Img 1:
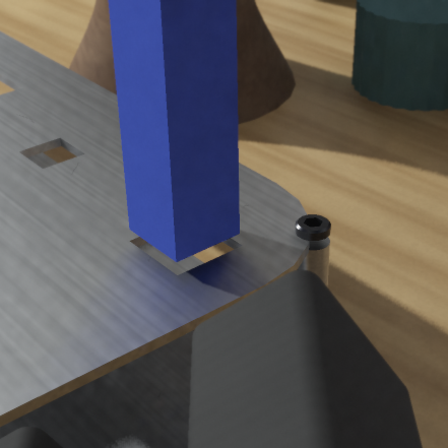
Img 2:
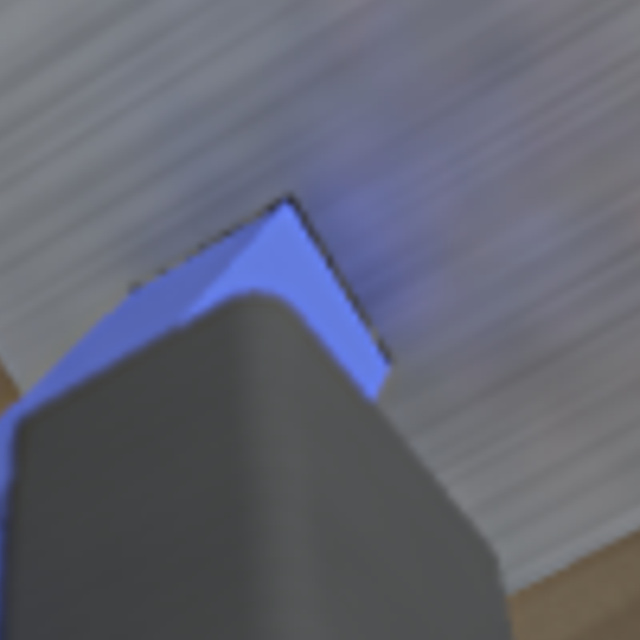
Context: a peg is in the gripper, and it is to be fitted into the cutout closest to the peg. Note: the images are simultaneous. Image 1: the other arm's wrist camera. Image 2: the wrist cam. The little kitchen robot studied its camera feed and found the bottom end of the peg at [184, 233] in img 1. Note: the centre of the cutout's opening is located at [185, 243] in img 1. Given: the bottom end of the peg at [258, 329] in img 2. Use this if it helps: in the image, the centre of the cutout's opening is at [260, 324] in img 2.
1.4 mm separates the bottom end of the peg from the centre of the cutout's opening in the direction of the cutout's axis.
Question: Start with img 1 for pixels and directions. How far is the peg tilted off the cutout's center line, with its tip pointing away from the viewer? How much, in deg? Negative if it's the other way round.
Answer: 0
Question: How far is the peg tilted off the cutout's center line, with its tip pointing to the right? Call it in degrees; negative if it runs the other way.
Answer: 0
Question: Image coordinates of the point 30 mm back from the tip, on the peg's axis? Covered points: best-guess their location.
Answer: [172, 22]
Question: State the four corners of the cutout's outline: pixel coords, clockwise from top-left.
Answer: [129, 240], [193, 214], [242, 245], [177, 275]
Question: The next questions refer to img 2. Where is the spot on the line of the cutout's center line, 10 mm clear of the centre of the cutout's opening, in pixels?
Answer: [225, 372]
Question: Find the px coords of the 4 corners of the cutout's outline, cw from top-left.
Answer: [128, 288], [291, 192], [394, 361], [230, 452]
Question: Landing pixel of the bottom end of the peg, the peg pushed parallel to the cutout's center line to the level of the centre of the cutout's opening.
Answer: [263, 323]
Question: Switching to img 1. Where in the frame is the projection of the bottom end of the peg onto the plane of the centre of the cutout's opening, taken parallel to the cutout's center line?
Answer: [184, 242]
